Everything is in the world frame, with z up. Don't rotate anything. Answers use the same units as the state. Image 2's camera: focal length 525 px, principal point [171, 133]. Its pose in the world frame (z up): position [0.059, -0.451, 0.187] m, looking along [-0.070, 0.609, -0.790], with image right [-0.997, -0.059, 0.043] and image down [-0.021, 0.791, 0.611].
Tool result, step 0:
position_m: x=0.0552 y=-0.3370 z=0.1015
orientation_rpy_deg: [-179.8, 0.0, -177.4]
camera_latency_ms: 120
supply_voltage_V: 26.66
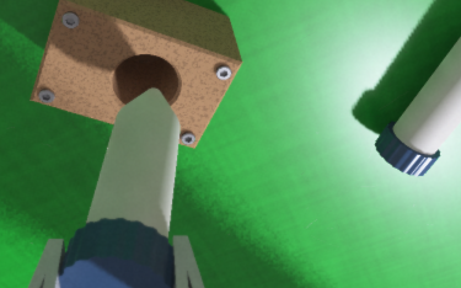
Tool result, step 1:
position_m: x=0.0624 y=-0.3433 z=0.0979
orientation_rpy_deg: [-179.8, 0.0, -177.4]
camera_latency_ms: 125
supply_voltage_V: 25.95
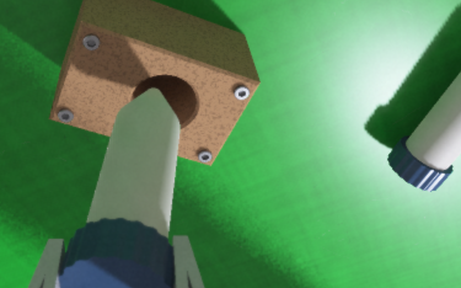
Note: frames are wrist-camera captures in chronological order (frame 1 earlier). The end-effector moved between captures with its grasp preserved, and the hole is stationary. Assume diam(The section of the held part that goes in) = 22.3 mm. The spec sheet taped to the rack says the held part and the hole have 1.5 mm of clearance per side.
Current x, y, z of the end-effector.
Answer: x=0.0624 y=-0.3433 z=0.0979
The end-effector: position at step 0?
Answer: x=0.0552 y=-0.3370 z=0.1015
